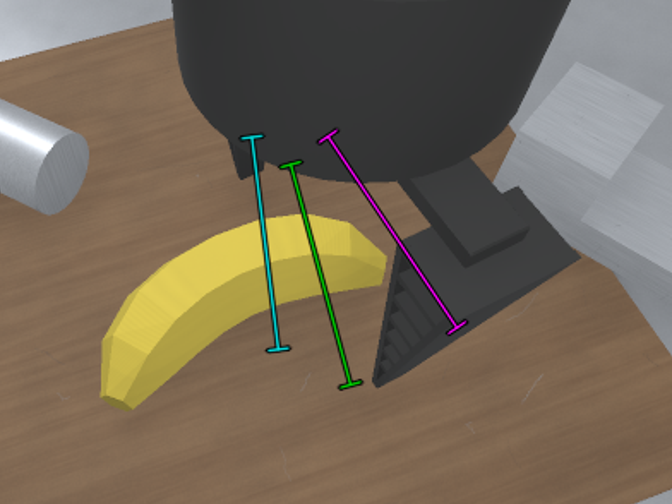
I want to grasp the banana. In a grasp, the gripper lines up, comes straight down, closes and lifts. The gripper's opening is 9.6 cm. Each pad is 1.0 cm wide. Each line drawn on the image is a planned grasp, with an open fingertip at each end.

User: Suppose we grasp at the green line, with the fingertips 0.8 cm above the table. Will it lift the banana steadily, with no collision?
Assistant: Yes
